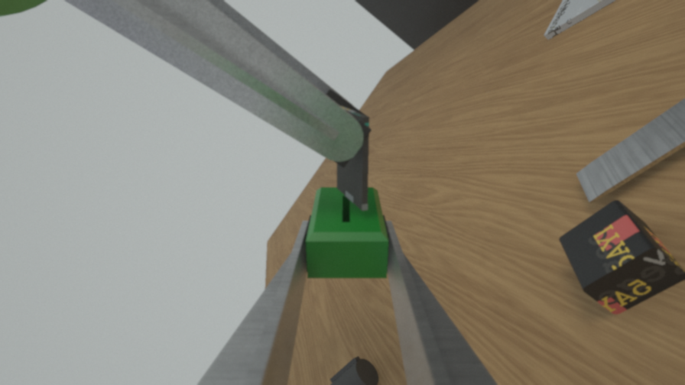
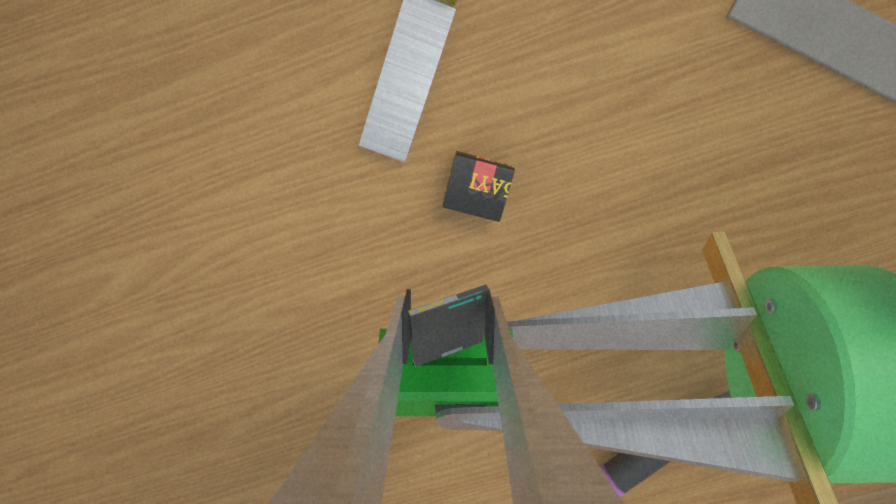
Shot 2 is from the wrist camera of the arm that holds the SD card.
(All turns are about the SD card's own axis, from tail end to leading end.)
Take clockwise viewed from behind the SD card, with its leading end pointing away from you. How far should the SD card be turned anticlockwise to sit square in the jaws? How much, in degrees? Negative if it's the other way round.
-22
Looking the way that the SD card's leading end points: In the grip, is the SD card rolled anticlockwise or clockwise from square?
Anticlockwise
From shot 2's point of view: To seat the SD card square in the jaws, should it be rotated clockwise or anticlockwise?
Clockwise
